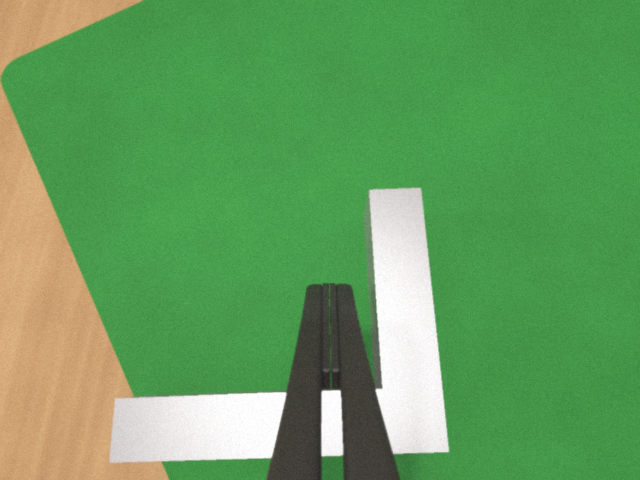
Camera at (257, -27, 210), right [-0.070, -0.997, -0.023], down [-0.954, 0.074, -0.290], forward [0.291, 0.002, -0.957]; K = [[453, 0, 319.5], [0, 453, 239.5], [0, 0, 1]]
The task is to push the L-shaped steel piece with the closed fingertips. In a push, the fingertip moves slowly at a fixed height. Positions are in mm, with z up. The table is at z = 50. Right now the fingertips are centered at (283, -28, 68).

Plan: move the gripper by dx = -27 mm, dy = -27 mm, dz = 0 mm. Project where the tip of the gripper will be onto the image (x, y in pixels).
(427, 372)

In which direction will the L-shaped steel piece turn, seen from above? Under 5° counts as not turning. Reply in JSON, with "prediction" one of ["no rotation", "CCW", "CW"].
{"prediction": "CW"}
